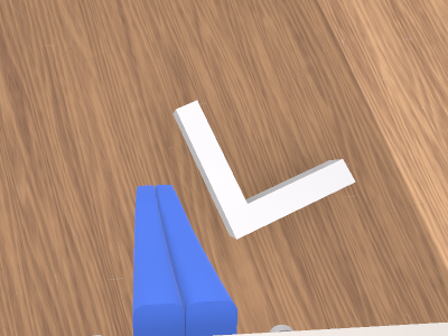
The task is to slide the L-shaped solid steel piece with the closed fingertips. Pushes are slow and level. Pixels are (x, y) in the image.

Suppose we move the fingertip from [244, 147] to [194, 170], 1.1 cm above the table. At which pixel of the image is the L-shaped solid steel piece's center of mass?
[249, 178]

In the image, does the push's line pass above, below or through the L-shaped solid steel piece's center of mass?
Above it

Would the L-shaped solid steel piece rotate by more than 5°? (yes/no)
yes
